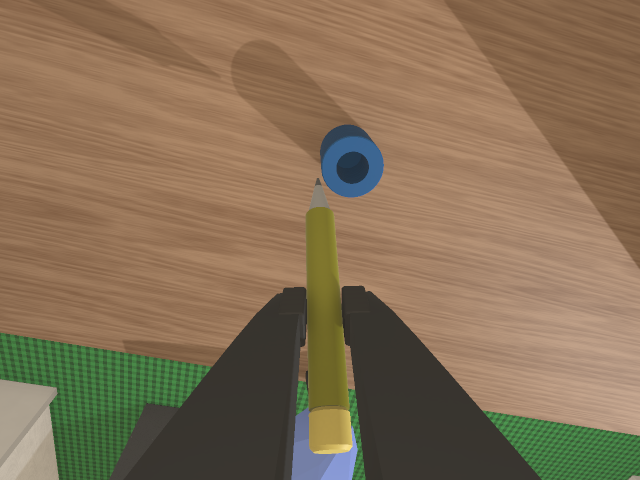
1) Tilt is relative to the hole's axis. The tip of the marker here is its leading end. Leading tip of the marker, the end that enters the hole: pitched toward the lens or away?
Toward the lens
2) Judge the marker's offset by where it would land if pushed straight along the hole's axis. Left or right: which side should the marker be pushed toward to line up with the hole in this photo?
right
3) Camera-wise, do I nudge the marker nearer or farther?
nearer
